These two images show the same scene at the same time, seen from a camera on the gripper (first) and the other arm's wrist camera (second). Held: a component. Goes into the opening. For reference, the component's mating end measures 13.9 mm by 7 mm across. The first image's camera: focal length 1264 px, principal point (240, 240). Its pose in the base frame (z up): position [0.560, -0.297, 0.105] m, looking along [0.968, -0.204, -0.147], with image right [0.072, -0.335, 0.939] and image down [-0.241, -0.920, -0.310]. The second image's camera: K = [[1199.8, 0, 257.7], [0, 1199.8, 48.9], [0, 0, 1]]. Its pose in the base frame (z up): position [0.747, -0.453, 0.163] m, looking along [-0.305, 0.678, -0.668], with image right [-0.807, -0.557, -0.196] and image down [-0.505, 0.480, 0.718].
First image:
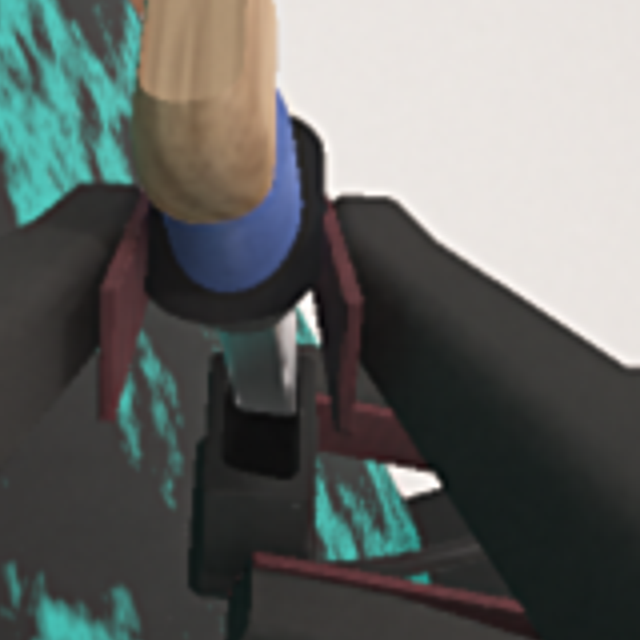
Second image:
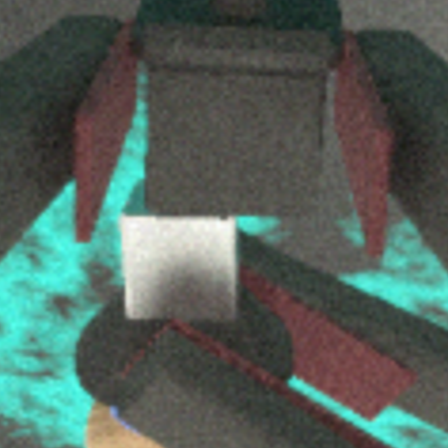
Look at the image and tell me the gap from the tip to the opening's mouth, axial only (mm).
1.7

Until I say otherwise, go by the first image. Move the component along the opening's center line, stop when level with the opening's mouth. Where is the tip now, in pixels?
(266, 377)

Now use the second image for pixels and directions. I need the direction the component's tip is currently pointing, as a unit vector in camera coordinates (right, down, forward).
[0.02, -0.81, -0.59]

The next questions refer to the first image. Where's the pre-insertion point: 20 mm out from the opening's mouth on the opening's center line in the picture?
(271, 311)

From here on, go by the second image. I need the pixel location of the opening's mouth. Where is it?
(232, 187)

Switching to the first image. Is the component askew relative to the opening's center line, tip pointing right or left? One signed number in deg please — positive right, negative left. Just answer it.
10

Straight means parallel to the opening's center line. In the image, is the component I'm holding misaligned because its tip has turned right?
Yes

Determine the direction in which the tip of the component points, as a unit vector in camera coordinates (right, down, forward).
[0.13, 0.65, 0.75]

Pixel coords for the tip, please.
(267, 368)

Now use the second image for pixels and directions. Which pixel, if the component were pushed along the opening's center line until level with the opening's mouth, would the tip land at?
(180, 186)

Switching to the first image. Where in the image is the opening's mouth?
(261, 420)

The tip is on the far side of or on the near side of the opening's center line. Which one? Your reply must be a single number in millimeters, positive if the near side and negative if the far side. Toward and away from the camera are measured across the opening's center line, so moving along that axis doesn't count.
-6.2

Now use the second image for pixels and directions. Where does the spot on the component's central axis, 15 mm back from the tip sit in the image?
(182, 284)

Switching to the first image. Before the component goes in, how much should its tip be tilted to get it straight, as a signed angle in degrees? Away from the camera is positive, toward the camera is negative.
-2°

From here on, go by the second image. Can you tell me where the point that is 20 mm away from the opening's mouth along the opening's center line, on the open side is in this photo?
(227, 320)

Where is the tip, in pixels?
(180, 198)

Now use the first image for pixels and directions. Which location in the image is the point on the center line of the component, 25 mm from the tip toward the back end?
(238, 229)

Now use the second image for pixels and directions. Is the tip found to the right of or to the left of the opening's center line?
left

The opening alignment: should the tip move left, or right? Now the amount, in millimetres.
6.2 mm right
